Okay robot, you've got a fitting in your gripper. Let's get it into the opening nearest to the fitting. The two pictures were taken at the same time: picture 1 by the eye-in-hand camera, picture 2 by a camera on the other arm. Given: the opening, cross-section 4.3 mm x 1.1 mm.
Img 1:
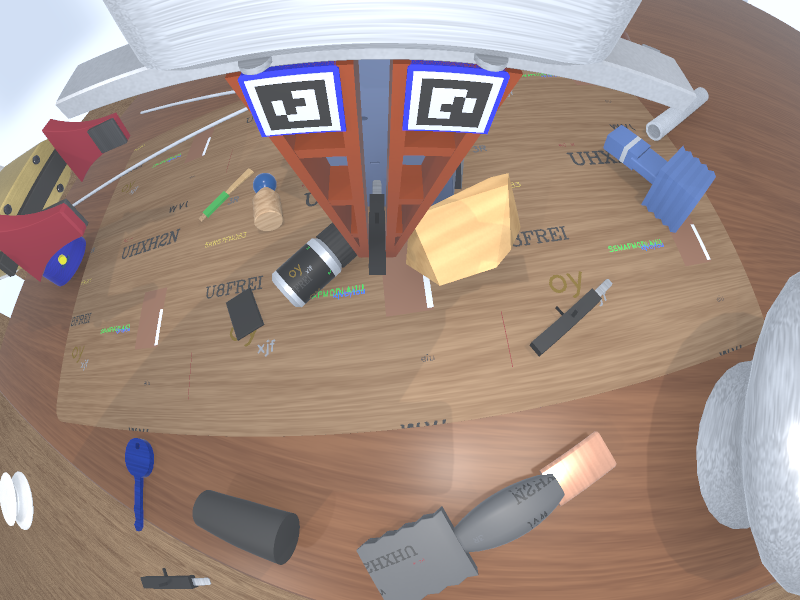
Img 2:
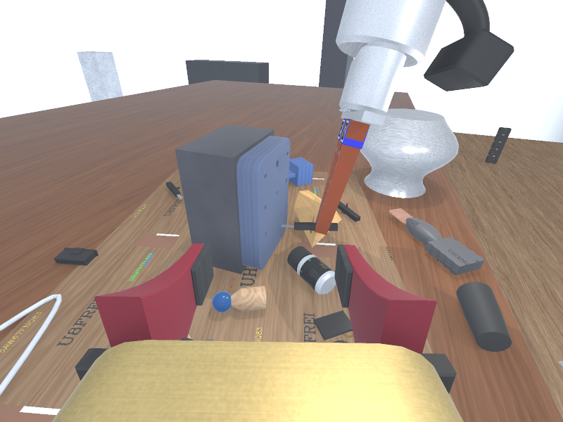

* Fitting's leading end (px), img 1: (376, 180)
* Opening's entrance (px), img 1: (374, 162)
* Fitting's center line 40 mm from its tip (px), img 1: (377, 252)
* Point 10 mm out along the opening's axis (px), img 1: (370, 179)
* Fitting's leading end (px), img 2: (281, 225)
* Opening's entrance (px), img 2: (276, 218)
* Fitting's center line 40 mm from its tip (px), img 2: (327, 226)
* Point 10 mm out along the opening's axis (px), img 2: (287, 220)
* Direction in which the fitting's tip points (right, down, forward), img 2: [-0.99, -0.02, 0.12]
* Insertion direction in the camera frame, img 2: [-0.95, -0.18, 0.26]
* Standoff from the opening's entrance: 4.7 mm
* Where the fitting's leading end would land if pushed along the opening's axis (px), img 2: (276, 224)
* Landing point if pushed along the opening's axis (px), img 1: (378, 172)
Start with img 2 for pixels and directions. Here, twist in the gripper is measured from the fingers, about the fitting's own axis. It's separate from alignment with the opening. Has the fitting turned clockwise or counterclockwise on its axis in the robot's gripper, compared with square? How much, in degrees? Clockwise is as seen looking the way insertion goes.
Can't tell exactly from this view: somewhere between 15.0° clockwise and 24.0° counterclockwise. A closer look or another angle would help.
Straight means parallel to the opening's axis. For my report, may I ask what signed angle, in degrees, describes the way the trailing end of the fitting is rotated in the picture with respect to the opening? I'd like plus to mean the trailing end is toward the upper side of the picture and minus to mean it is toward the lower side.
+10.4°
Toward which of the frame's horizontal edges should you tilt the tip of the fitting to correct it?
Toward the top edge
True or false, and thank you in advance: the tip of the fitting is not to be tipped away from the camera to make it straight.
False
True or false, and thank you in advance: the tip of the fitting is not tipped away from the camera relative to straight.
True
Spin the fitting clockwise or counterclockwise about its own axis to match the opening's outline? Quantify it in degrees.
Hard to tell from this view: somewhere between 22.0° clockwise and 17.0° counterclockwise. I'd look again from closer, or from another side.
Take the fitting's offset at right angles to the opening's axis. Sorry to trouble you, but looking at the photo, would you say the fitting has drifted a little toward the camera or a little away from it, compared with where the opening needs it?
away
